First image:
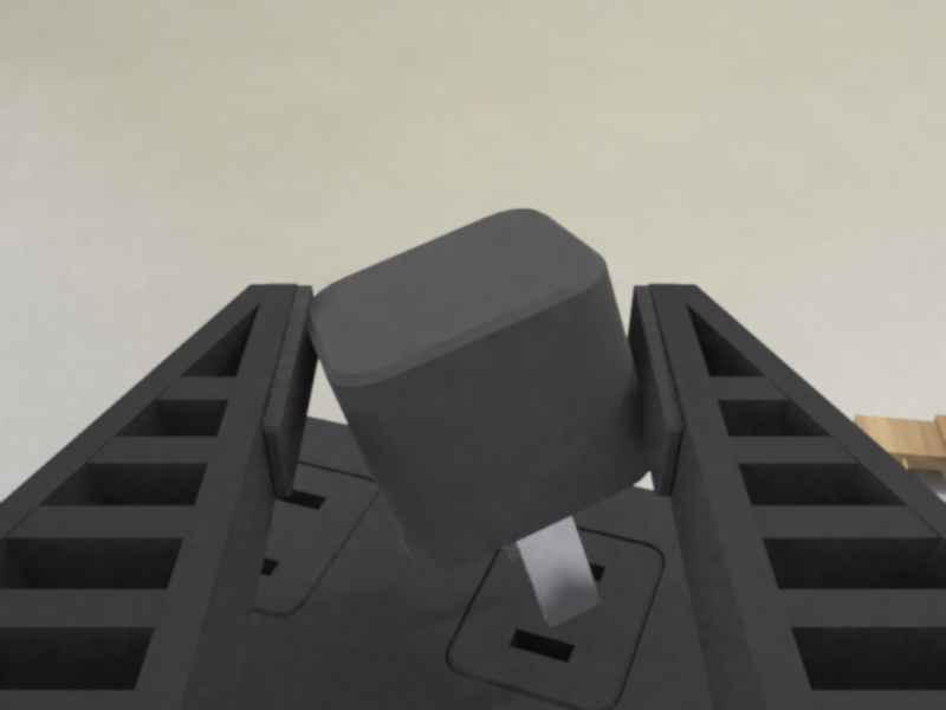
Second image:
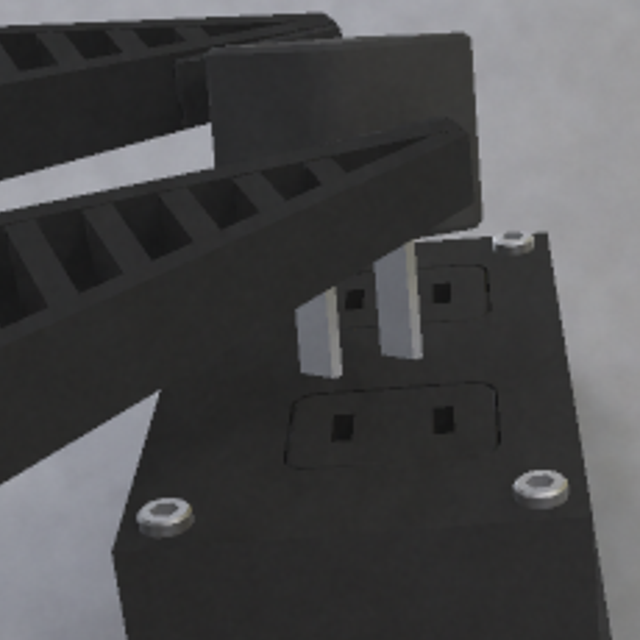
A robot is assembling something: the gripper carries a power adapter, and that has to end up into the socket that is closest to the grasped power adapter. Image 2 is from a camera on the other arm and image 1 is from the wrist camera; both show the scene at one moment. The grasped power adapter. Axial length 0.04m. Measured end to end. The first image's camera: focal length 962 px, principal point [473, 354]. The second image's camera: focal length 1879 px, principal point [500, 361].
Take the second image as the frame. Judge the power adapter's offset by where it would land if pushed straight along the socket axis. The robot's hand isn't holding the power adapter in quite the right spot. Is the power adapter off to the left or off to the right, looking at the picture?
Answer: It's off to the left.

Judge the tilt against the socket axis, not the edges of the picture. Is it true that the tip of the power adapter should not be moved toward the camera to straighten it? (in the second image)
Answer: Yes

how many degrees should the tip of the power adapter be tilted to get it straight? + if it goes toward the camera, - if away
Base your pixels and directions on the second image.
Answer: -14°

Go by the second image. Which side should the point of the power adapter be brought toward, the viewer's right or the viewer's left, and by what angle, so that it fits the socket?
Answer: The viewer's right, 2°

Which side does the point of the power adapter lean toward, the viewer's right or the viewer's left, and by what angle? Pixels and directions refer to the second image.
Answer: The viewer's left, 2°

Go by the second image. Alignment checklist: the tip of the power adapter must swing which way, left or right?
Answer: right
